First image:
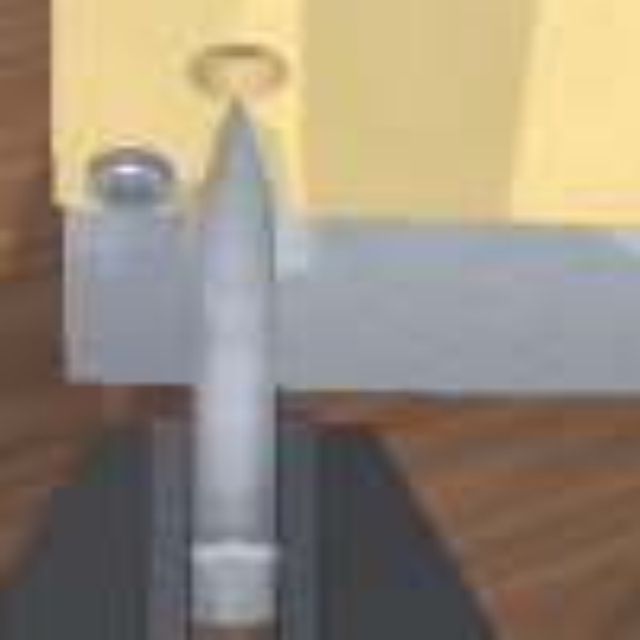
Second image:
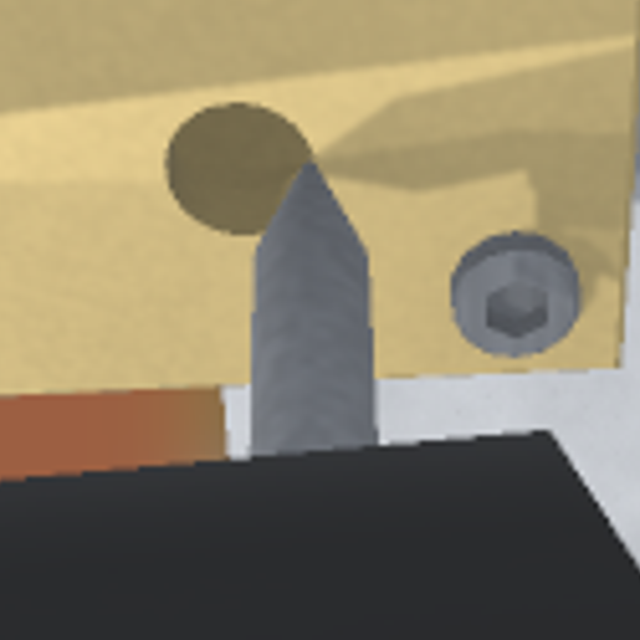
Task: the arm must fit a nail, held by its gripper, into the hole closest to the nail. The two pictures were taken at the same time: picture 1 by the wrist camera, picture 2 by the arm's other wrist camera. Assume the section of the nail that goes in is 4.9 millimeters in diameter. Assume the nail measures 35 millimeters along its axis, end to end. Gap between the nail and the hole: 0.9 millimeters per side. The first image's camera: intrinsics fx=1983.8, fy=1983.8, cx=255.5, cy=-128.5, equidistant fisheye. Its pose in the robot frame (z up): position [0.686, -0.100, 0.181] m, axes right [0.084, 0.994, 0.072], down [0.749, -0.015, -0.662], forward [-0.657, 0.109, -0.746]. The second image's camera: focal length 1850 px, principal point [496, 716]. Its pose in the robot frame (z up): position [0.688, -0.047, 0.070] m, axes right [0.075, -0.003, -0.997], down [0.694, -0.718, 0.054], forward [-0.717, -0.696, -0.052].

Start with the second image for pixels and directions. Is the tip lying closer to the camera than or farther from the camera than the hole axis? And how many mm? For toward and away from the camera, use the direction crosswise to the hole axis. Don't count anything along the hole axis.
Closer, 0.3 mm
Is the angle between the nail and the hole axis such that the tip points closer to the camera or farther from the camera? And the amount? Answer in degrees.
0°
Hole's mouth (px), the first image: [238, 73]
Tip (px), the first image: [236, 102]
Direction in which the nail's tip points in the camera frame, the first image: [0.00, -0.75, 0.66]
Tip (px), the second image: [309, 169]
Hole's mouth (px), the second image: [241, 171]
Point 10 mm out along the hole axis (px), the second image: [237, 306]
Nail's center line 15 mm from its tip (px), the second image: [313, 381]
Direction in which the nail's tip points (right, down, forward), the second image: [-0.07, -0.75, 0.66]
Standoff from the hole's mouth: 0.1 mm
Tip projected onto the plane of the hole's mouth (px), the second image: [309, 167]
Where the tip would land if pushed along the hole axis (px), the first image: [236, 100]
